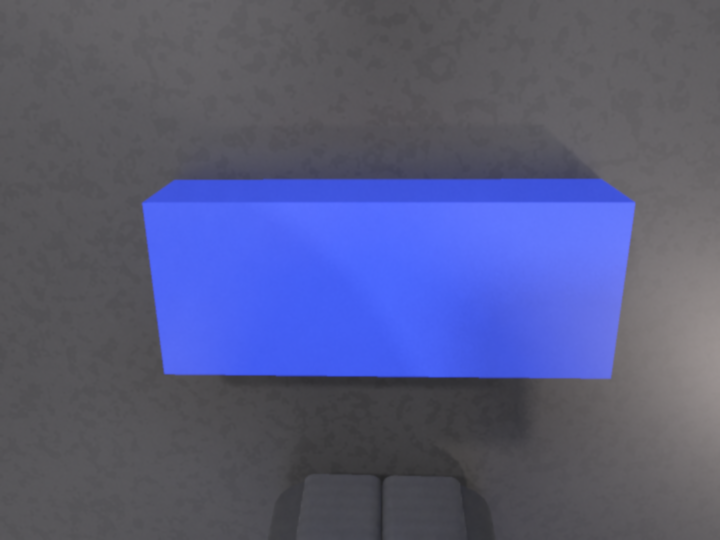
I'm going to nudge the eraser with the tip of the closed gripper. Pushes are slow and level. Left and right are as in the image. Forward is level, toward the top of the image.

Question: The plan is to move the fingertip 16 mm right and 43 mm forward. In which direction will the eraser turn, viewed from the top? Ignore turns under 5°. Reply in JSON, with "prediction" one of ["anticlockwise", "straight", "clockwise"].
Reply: {"prediction": "anticlockwise"}
